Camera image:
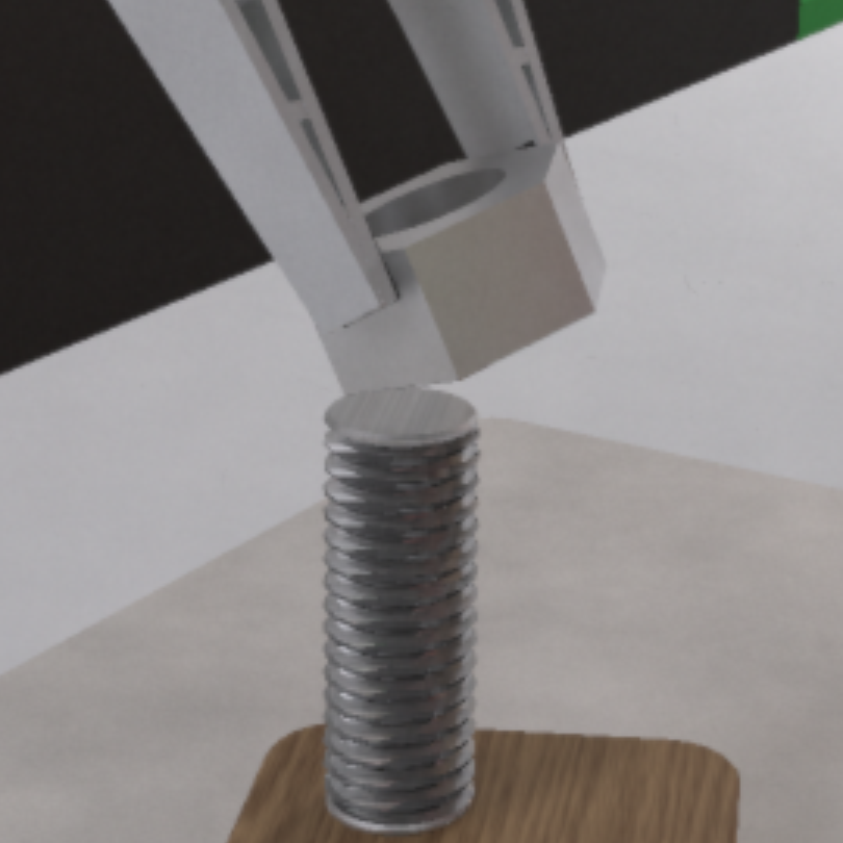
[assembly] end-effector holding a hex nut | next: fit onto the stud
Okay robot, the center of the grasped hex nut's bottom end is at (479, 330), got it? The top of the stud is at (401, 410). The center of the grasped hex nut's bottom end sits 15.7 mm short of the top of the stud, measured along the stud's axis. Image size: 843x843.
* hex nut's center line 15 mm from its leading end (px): (441, 237)
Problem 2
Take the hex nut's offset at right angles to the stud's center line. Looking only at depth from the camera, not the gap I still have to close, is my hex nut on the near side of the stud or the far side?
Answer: It's on the near side.
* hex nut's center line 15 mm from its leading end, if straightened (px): (480, 231)
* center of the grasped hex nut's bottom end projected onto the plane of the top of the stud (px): (477, 430)
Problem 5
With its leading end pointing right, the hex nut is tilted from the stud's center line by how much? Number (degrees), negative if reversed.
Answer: +22.2
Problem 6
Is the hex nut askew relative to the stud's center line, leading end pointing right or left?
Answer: right
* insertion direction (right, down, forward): [-0.05, 0.95, 0.32]
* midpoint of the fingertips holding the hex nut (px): (463, 280)
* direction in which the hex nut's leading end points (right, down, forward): [0.33, 0.89, 0.31]
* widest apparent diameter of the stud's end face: 145 px
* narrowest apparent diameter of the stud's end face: 48 px
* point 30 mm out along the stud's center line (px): (403, 218)
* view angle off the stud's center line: 70.4 degrees
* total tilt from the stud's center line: 22.3 degrees
